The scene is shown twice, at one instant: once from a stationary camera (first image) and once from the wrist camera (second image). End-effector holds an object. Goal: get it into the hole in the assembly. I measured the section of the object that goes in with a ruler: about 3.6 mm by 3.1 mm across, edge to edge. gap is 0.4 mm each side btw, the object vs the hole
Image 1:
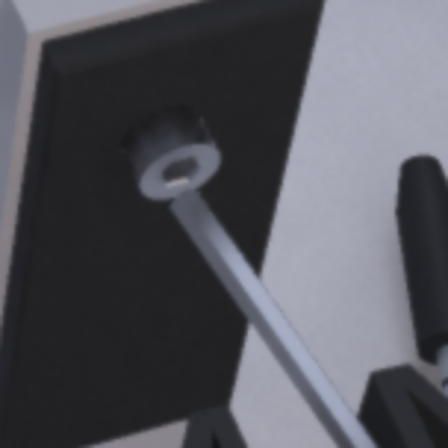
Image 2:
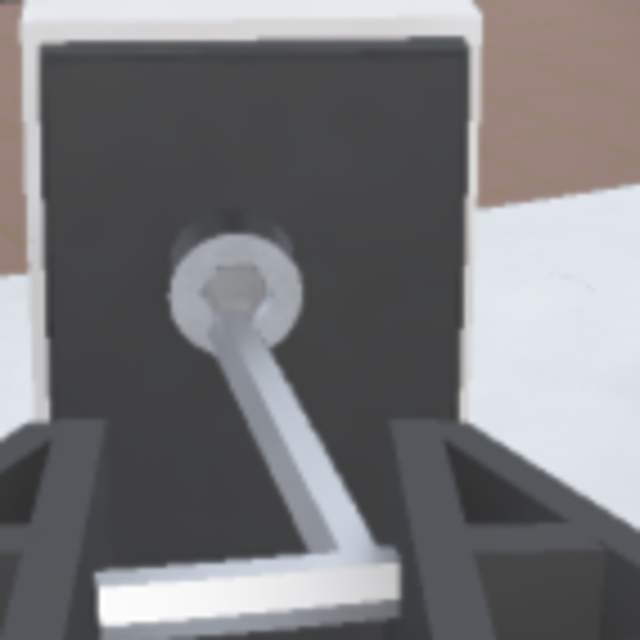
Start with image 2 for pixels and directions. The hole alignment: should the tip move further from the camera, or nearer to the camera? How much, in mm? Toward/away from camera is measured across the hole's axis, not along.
1.6 mm nearer
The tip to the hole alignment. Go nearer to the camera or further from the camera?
nearer
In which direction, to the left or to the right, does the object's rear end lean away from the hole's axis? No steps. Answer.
right
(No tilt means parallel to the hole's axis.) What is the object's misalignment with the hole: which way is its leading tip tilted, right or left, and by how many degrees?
Left, 7 degrees
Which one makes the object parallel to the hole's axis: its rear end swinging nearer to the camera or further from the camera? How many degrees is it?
2° further
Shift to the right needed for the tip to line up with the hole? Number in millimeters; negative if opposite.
0.5
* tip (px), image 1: (183, 199)
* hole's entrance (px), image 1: (180, 171)
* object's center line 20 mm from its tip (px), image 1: (282, 339)
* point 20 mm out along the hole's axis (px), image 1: (255, 324)
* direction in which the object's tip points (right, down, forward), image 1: [-0.45, -0.71, 0.54]
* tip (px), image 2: (232, 331)
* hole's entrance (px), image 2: (235, 296)
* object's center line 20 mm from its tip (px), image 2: (291, 447)
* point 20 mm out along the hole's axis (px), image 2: (251, 419)
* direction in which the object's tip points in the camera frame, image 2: [-0.18, -0.15, 0.97]
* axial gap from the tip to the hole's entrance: 2.3 mm
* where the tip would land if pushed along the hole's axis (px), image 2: (231, 319)
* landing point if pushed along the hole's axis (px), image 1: (175, 182)
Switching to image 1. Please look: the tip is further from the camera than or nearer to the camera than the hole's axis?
further
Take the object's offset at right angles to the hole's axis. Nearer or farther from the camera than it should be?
farther
